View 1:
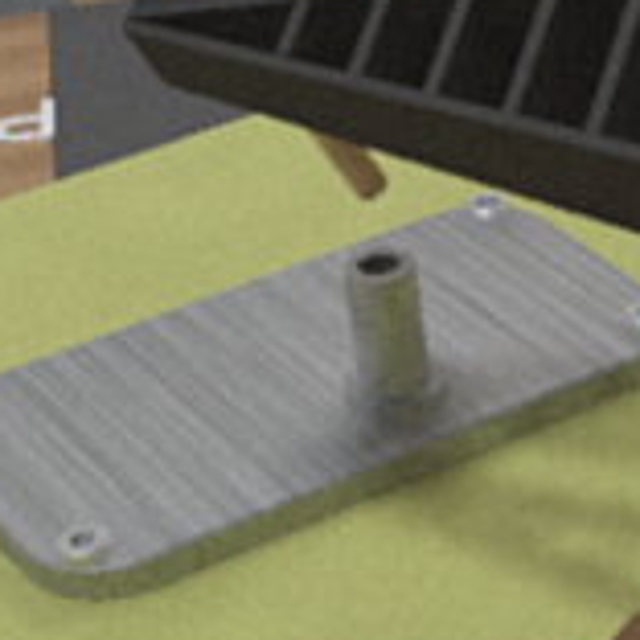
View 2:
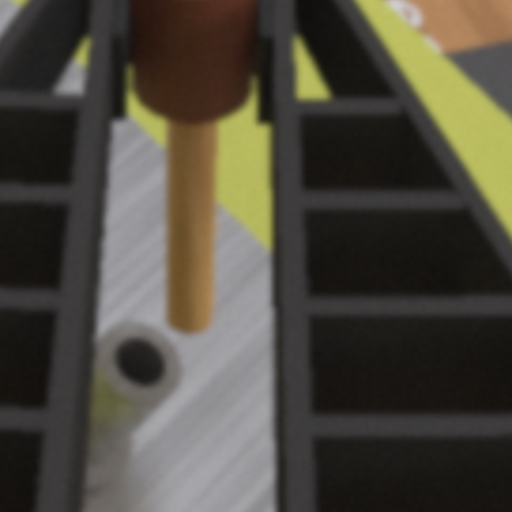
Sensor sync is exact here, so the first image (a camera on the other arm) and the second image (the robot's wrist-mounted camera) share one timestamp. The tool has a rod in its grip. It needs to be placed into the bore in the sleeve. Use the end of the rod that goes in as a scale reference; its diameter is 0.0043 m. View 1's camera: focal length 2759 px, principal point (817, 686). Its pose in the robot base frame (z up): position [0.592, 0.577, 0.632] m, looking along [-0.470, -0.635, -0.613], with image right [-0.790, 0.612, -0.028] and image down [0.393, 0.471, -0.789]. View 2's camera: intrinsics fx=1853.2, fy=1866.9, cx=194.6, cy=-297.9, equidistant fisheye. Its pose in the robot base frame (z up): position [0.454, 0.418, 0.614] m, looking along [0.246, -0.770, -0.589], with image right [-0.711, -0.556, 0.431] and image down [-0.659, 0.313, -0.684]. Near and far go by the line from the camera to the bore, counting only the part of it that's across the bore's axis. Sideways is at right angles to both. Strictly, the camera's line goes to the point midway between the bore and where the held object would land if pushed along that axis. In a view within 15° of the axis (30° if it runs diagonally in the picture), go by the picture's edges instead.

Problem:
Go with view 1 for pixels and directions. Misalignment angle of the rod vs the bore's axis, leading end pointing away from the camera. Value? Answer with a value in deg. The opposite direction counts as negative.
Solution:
17
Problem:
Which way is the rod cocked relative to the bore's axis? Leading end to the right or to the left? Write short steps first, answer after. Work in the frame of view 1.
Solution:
Leading end at (373, 187)
10 mm back along its center line: (331, 132)
If it were straight, that would be at (362, 109)
The difference has a component of 33.1 px to the left
At about 8.78 px/mm, that's 33.1 / 8.78 = 3.8 mm
Its tail end leans asin(3.8 / 10) = 22° that way, so its leading end points to the right
Answer: Right
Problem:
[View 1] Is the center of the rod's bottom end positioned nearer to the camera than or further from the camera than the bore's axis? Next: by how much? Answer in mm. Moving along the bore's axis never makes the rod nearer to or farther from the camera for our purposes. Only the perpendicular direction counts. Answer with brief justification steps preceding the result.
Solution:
View 1: leading end at (373, 187), bore at (379, 264)
View 2: leading end at (189, 319), bore at (140, 361)
Let g be the gap along the axis, d the offset away from view 1's camera, and s the offset to the right in view 1
s ≈ 0.6 mm
In view 1 it looks 8.9 mm out along the axis: 0.88 g + 0.48 d = 8.9
In view 2 it looks 0.6 mm across the axis (right is positive): 0.48 d + 0.87 s = 0.6
Solving: g = 10.0 mm, d = 0.2 mm
Answer: Further, 0.2 mm
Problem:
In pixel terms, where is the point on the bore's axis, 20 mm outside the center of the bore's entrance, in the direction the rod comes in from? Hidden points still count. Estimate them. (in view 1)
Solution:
(357, 111)
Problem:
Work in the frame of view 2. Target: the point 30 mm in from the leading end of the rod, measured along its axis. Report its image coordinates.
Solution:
(193, 63)
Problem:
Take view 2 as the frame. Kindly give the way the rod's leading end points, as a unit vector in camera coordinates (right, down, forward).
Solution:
[-0.01, 0.88, 0.47]
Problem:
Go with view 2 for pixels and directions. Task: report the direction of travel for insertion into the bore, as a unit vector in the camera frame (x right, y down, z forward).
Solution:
[-0.43, 0.68, 0.59]
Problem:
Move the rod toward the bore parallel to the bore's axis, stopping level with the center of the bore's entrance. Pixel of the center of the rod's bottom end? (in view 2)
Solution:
(144, 366)
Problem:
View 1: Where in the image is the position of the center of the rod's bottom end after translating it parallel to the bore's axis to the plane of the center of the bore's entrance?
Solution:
(383, 262)
